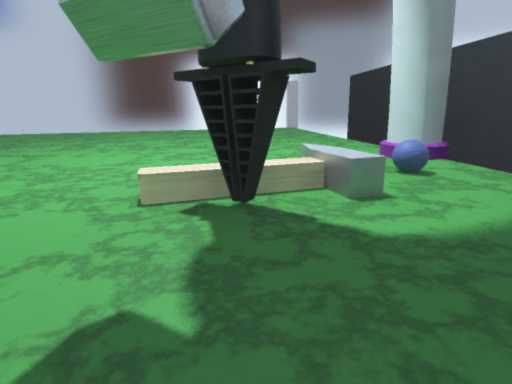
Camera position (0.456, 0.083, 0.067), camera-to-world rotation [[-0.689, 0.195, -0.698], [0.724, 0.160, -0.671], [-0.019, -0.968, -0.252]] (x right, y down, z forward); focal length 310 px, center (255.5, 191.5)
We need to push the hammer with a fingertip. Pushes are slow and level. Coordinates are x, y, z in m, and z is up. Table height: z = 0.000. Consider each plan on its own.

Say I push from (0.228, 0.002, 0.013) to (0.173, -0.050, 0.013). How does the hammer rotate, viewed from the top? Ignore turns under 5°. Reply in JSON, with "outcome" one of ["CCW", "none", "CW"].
{"outcome": "CCW"}

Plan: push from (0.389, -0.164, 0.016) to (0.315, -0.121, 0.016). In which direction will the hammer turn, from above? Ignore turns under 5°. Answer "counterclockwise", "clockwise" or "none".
none

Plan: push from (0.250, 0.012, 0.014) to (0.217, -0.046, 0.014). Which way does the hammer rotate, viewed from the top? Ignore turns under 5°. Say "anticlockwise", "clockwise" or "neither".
neither

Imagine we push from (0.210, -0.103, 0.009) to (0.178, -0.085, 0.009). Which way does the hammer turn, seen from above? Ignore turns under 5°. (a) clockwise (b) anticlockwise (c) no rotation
a

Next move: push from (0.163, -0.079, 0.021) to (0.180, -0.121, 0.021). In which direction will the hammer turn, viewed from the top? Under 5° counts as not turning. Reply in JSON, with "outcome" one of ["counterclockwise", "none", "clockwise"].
{"outcome": "counterclockwise"}

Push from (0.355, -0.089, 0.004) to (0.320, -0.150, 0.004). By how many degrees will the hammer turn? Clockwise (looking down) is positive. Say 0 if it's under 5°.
16

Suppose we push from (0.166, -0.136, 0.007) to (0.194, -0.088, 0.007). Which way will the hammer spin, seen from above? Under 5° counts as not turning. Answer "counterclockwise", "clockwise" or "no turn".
clockwise

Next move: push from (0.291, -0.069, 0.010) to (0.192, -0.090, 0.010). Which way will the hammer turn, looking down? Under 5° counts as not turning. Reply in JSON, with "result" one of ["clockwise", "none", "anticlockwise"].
{"result": "clockwise"}

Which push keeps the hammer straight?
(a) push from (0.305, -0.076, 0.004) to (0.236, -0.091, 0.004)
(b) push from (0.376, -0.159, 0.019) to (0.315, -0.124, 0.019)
(b)

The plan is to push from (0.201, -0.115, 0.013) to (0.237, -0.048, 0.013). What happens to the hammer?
It slides, and turns counterclockwise by about 40° (seen from above).

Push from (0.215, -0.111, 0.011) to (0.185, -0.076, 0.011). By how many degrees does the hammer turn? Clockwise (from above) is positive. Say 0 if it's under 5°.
30
